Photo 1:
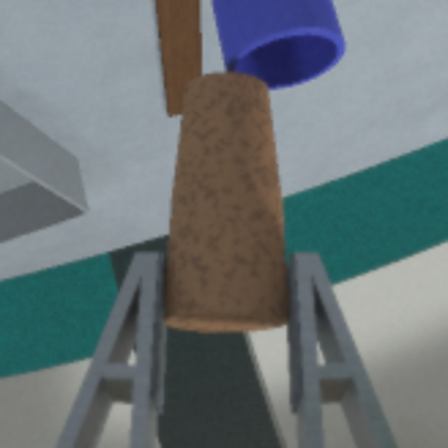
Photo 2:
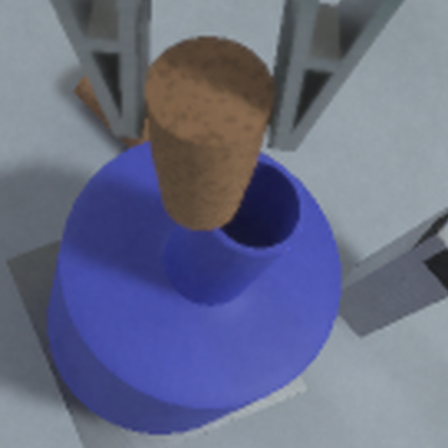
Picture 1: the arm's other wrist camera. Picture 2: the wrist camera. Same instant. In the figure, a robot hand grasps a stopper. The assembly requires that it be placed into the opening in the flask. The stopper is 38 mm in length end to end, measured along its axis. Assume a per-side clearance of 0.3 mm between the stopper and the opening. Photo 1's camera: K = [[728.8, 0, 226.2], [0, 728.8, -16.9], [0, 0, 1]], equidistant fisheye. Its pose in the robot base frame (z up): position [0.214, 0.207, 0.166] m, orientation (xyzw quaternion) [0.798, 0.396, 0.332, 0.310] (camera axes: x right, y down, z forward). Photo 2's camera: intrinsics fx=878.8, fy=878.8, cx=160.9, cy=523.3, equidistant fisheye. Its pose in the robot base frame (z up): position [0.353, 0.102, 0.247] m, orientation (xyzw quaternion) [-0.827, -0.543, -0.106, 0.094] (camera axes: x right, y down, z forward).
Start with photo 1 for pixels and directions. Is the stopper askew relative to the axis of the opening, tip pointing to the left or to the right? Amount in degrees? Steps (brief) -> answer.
Tip at [226, 92]
30 mm back along its center line: [226, 271]
If it were straight, that would be at [263, 269]
The difference has a component of 35.6 px to the left
At about 6.8 px/mm, that's 35.6 / 6.8 = 5.2 mm
Its tail end leans asin(5.2 / 30) = 10° that way, so its tip points to the right
Answer: 10° right

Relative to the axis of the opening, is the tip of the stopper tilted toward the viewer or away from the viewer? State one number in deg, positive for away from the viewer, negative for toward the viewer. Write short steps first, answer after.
If it were straight, the stopper would be seen about 65° from end-on
It's seen about 62° from end-on
Its tail end leans 65 - 62 = 3° toward the viewer, so its tip points away from the viewer
Answer: +3
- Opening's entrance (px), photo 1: [286, 62]
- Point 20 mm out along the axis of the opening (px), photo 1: [315, 174]
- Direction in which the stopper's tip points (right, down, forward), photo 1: [0.00, -0.81, 0.59]
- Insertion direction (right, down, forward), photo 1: [-0.18, -0.81, 0.55]
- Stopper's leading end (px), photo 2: [200, 195]
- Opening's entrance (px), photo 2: [255, 203]
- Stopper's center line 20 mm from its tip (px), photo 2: [205, 145]
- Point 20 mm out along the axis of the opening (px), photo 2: [288, 162]
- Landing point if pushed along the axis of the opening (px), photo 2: [197, 201]
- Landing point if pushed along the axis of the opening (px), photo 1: [223, 76]
